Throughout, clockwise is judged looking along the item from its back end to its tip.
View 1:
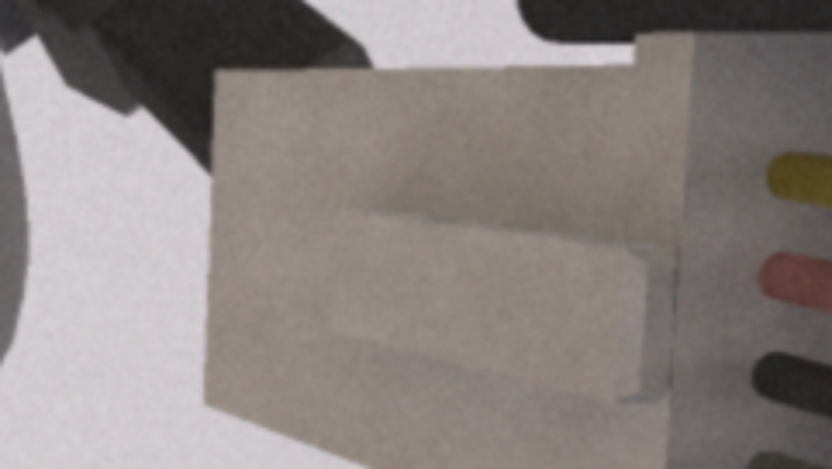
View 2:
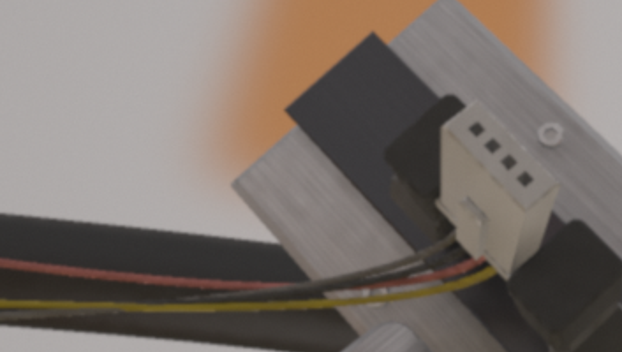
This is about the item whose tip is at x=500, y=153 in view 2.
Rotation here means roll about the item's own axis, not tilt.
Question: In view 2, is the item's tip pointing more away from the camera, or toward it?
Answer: Toward
